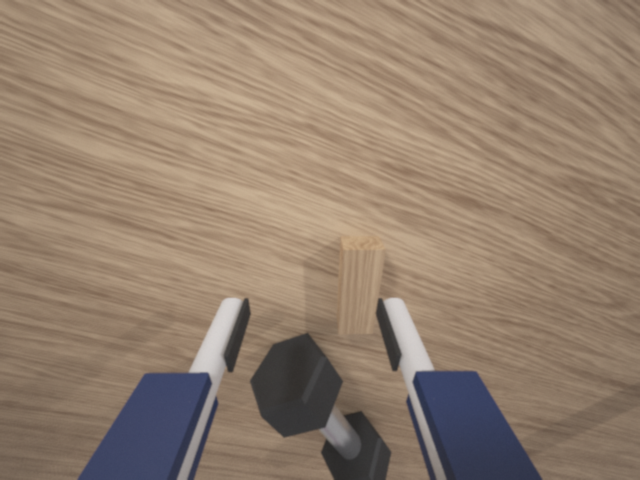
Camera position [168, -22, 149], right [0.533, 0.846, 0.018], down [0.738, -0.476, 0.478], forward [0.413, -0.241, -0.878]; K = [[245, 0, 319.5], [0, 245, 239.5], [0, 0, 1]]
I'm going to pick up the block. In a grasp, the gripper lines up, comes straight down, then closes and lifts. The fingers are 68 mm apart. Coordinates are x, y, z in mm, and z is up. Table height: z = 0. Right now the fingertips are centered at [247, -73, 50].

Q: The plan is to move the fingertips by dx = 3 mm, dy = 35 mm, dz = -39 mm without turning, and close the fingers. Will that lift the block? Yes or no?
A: Yes

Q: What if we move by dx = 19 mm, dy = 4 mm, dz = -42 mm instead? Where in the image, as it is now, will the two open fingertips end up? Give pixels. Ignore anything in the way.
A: [284, 277] and [379, 278]

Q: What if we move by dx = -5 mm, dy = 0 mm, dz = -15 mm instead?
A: [250, 282] and [367, 282]

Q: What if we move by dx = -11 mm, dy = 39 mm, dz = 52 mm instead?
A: [286, 354] and [516, 353]

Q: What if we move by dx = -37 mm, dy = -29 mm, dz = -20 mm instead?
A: [176, 261] and [296, 261]

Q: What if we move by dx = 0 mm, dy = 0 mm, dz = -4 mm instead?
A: [251, 300] and [374, 300]

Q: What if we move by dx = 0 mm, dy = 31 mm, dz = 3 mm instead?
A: [296, 284] and [432, 284]

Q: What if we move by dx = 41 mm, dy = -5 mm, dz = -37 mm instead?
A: [291, 307] and [383, 307]
